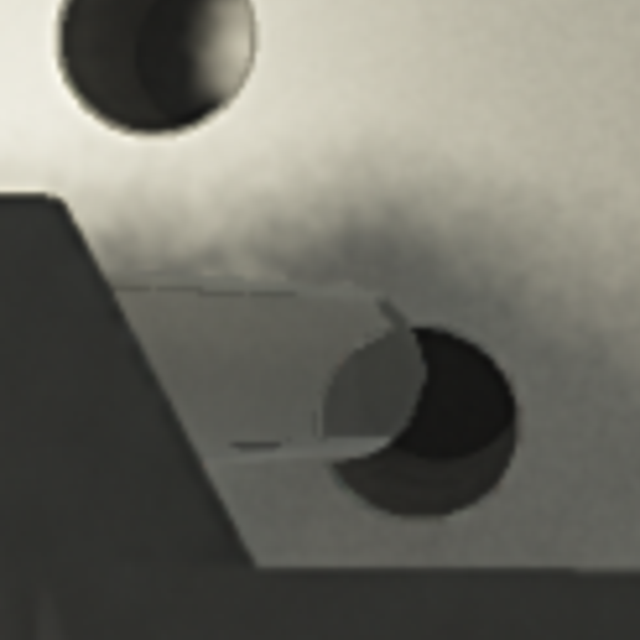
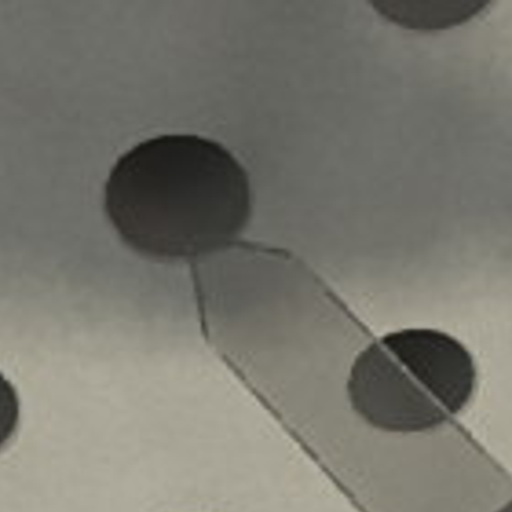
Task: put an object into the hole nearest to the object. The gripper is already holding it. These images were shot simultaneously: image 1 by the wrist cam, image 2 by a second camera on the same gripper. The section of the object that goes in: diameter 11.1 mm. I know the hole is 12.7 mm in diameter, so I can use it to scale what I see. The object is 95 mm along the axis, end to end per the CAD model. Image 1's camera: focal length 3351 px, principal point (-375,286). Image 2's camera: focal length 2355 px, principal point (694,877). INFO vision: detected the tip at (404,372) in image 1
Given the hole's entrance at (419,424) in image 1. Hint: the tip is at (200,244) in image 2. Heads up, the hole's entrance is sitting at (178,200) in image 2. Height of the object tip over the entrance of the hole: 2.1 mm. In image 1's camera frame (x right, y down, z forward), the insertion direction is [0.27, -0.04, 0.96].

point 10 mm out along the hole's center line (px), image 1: (413,437)
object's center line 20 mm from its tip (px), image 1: (270,370)
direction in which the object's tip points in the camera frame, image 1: [0.59, 0.03, 0.80]
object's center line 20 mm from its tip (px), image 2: (315,367)
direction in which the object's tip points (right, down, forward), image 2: [-0.59, -0.65, 0.47]
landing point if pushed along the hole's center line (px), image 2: (197,231)
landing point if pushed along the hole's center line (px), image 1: (405,370)
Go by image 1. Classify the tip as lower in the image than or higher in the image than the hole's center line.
higher
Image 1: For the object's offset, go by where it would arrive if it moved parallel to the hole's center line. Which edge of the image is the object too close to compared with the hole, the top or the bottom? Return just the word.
top
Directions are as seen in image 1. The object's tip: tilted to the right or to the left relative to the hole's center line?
right
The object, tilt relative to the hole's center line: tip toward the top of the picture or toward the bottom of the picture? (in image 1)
down
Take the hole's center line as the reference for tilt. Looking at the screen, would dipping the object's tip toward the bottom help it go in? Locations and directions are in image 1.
No
